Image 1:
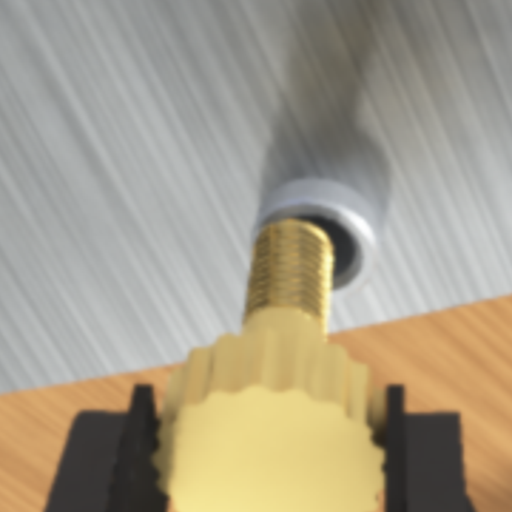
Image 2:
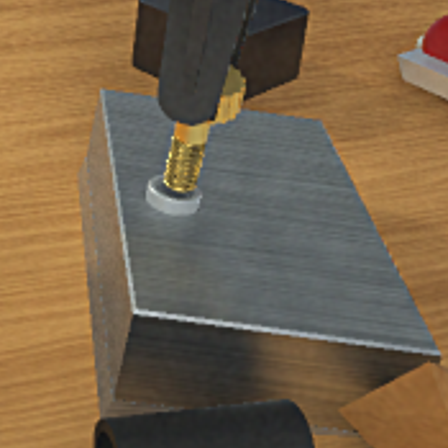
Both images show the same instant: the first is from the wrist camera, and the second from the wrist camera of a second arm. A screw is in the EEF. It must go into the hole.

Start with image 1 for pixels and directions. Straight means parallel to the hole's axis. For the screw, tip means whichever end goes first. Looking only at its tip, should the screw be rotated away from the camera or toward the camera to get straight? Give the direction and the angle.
Toward the camera, 2°

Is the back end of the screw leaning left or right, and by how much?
Right, 6°

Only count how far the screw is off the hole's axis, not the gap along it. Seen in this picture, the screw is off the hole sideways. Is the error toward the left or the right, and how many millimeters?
Toward the left, 2 mm

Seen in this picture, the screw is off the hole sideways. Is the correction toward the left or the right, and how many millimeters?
Toward the right, 2 mm

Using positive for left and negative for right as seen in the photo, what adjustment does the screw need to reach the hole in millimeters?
-2 mm
